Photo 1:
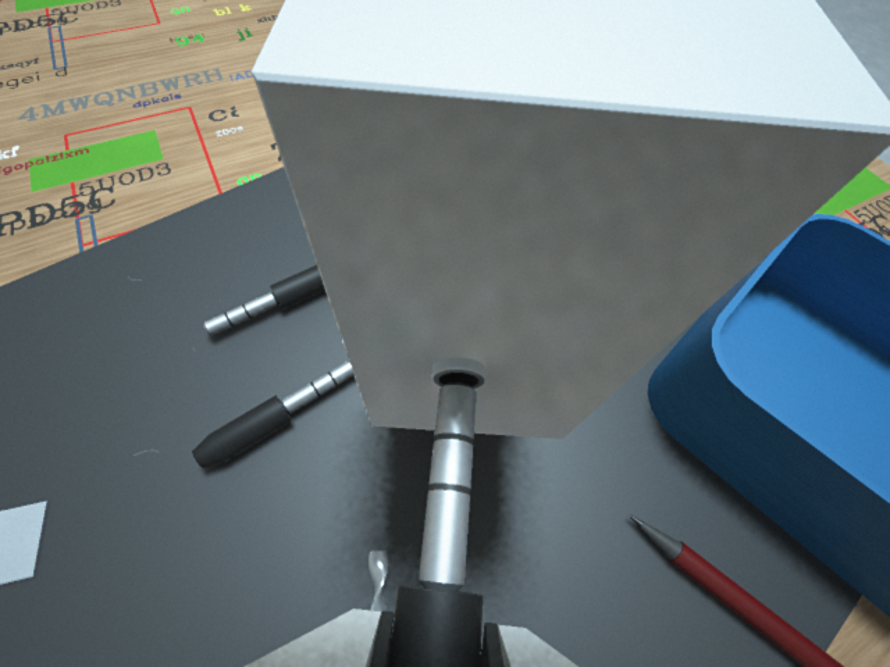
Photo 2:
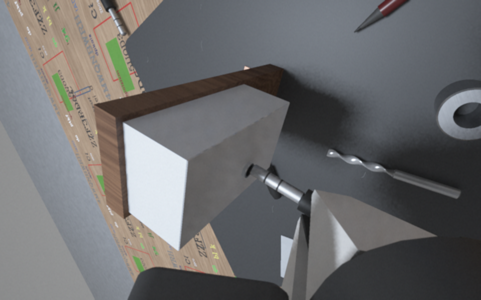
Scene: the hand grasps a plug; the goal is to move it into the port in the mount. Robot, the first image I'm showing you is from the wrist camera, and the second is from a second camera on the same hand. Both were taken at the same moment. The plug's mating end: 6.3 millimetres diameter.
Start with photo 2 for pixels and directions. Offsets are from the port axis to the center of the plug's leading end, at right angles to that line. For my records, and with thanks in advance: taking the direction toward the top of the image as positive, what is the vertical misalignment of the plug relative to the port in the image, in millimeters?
+2 mm
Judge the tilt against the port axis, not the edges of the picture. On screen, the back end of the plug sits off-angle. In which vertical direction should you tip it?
Up
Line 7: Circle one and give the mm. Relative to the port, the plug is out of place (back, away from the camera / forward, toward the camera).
Back, away from the camera, 2 mm
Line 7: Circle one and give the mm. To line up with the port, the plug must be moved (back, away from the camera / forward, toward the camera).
Forward, toward the camera, 2 mm
